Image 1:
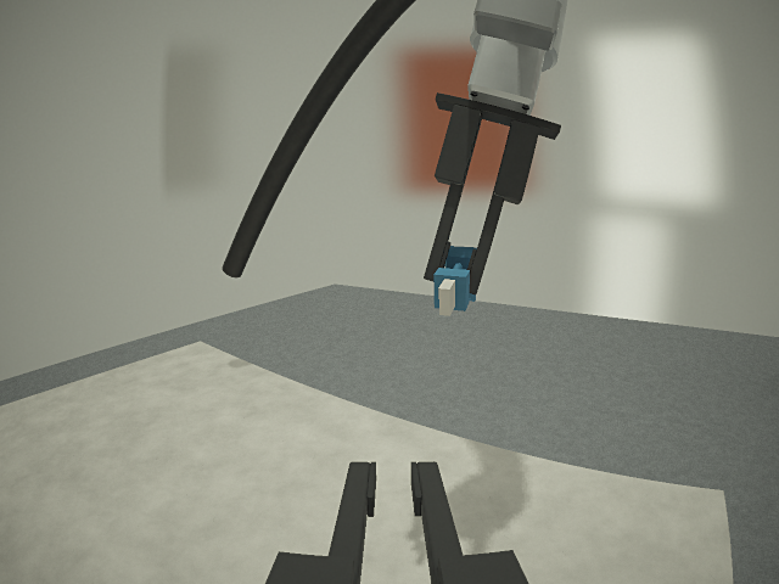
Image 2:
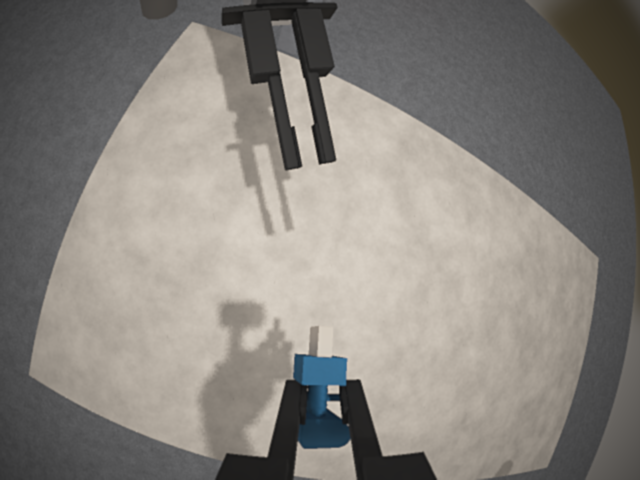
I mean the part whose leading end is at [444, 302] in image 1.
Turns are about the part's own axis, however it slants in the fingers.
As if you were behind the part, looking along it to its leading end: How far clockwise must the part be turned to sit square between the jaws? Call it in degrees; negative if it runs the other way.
-15

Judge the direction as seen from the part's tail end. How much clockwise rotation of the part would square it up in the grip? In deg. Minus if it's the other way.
-15

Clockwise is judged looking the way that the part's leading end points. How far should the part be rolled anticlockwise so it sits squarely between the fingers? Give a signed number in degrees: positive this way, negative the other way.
15
